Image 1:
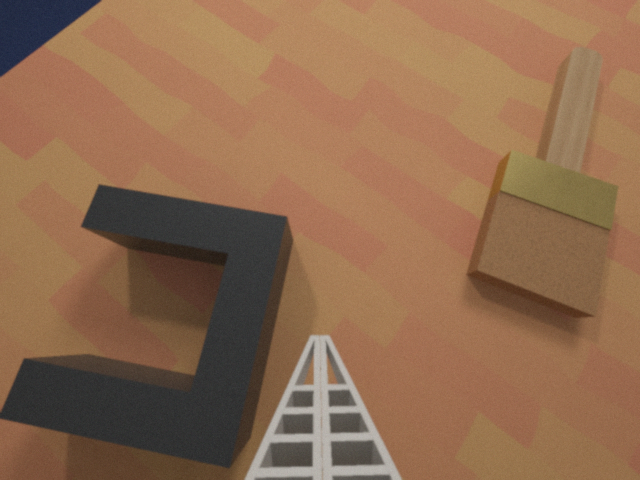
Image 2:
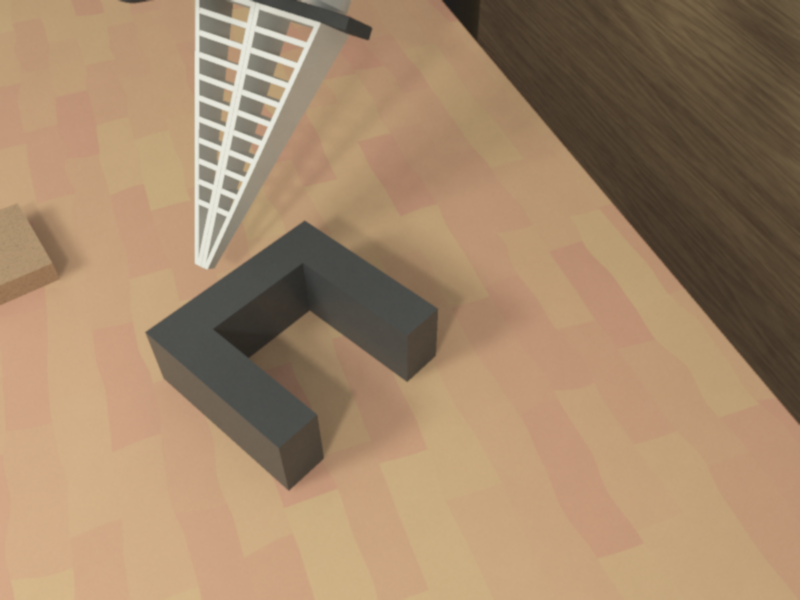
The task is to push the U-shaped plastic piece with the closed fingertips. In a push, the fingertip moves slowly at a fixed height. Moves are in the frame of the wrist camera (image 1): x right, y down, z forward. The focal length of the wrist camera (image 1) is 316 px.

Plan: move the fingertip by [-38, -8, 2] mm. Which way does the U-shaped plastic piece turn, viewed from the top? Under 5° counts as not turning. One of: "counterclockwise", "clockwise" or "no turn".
no turn

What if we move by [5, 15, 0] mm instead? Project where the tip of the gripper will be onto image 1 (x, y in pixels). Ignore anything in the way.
[332, 377]

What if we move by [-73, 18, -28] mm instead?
[96, 424]

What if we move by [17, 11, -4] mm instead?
[360, 371]
